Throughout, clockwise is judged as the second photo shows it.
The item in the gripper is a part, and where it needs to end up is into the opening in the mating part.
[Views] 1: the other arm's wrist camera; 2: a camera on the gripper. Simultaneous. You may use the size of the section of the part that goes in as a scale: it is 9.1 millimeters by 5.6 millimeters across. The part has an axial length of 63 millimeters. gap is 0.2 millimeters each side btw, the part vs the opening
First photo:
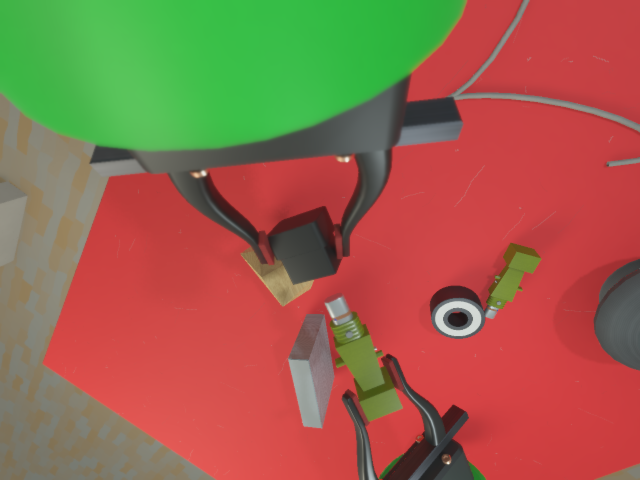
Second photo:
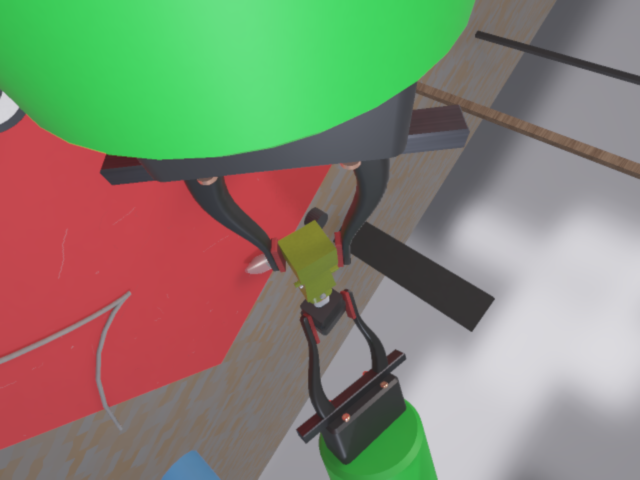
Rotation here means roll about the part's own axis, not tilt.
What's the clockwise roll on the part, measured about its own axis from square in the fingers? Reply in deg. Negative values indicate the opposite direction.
-29
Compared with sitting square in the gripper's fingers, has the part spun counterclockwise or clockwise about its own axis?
Counterclockwise
